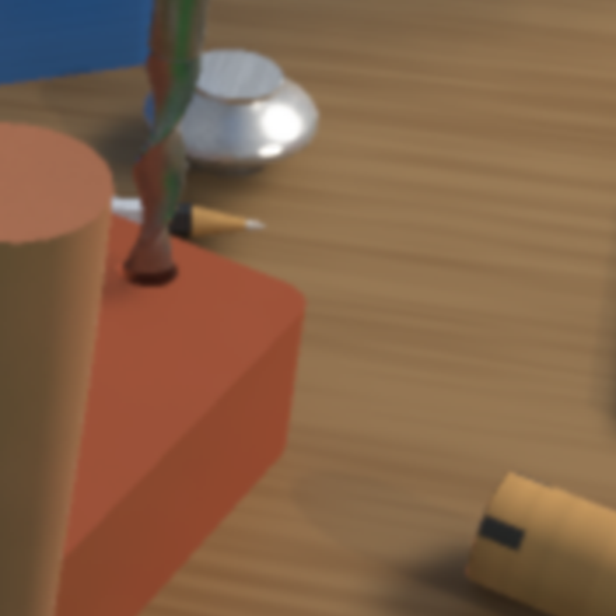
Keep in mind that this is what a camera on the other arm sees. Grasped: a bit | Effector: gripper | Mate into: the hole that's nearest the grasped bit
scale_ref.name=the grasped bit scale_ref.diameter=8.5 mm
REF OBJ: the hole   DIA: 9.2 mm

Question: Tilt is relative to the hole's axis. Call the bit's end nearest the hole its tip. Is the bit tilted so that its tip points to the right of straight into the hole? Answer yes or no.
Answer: no

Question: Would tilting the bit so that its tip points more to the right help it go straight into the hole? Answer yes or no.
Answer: yes

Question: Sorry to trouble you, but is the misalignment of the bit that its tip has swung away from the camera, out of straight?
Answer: Yes

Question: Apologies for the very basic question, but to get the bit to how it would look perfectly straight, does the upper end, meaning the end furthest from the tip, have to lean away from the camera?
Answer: Yes

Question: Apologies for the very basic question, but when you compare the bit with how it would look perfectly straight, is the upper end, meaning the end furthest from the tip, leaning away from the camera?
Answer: No

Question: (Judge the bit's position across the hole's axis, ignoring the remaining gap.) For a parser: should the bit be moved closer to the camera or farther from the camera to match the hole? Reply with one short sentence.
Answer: It should be moved farther from the camera.

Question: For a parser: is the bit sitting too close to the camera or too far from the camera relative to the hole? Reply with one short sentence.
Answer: It is too close to the camera.
